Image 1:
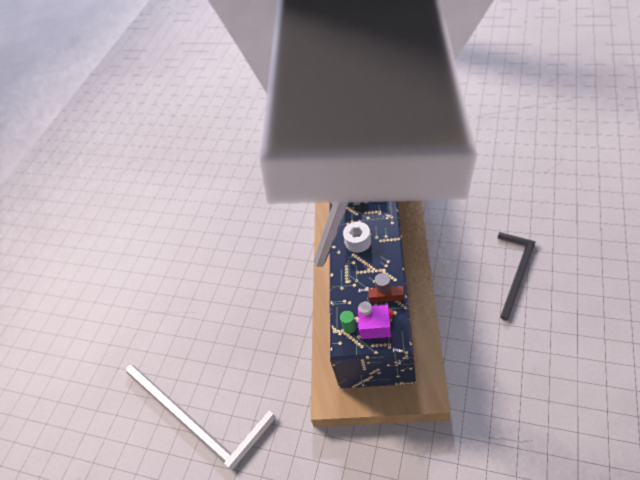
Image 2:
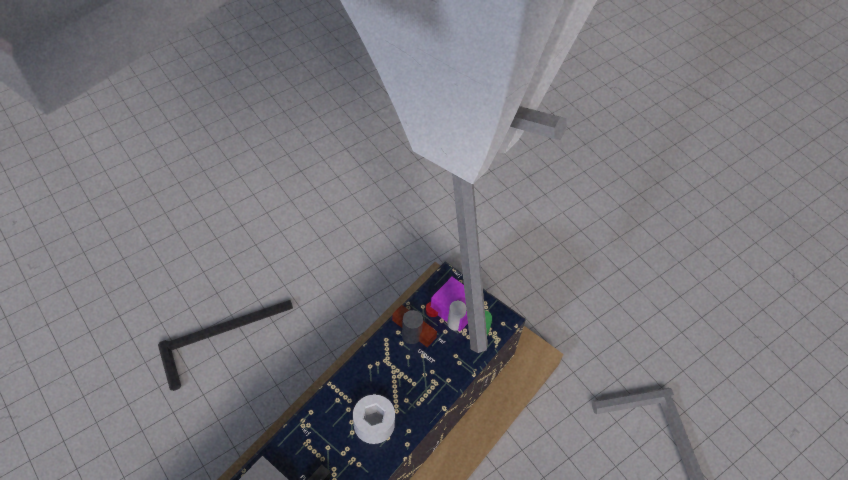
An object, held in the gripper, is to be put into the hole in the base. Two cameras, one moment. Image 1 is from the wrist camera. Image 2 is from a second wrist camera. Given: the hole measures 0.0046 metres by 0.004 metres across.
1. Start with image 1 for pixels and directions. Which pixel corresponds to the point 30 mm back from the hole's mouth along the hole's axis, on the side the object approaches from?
(344, 169)

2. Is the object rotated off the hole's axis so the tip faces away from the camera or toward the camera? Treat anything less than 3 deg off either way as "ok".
away

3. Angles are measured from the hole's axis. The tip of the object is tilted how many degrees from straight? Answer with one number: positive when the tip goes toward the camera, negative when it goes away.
-12°

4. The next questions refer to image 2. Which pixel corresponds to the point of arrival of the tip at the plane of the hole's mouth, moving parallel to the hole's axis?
(472, 373)

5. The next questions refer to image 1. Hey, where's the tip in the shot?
(319, 262)

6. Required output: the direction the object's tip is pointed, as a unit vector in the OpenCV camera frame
[-0.17, 0.49, 0.86]

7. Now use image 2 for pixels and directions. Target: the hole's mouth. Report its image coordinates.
(374, 414)

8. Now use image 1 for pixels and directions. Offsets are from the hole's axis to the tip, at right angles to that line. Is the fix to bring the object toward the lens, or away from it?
Away from the lens, 19.2 mm.

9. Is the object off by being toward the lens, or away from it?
Toward the lens, 19.2 mm.

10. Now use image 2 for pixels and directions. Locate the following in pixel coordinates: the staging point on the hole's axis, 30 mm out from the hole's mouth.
(372, 353)

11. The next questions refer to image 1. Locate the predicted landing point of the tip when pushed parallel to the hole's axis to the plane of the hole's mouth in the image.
(326, 286)

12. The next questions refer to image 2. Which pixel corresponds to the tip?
(479, 347)

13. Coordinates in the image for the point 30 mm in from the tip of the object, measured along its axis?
(468, 230)

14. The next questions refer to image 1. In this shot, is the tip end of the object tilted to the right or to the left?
It's tilted to the left.

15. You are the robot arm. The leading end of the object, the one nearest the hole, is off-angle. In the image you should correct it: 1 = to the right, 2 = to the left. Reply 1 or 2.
1

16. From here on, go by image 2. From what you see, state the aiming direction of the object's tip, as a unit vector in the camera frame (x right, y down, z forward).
[0.11, 0.79, 0.60]

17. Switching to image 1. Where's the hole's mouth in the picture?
(356, 232)

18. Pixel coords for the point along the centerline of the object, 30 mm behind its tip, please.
(338, 208)
